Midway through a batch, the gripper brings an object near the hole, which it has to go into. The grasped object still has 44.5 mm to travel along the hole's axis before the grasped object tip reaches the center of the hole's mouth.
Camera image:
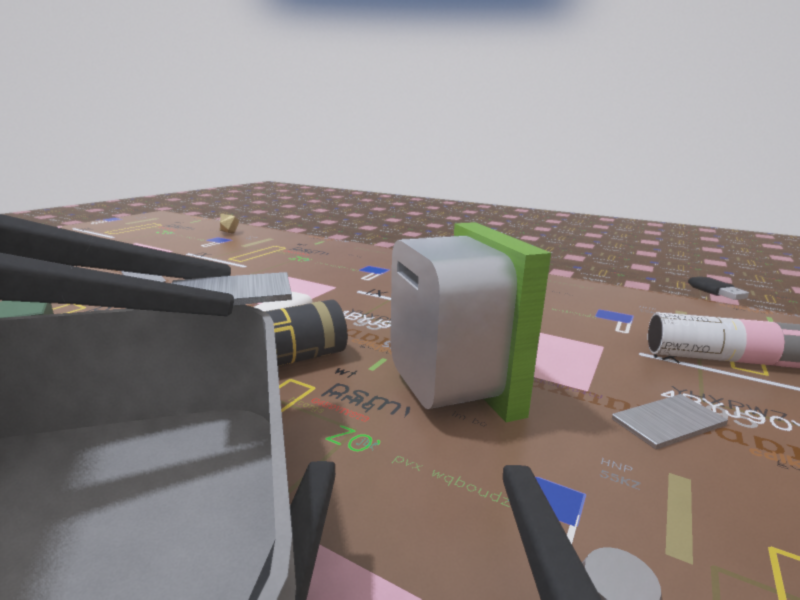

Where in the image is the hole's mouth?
(407, 274)
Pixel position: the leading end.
(289, 285)
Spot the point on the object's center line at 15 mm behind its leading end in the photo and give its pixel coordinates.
(245, 288)
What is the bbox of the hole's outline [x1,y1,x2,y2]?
[397, 261, 418, 288]
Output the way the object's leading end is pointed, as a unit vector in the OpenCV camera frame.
[0.96, -0.09, 0.28]
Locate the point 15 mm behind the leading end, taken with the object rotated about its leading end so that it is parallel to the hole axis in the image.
(245, 289)
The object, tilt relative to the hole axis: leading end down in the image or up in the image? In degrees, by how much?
1° down
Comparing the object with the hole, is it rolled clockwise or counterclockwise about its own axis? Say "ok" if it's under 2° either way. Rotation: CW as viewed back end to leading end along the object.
Clockwise
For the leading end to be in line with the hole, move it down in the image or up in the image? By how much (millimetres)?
0.3 mm up
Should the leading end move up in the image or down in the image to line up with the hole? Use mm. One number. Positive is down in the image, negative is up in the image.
-0.3
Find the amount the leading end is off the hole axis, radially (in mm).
0.8
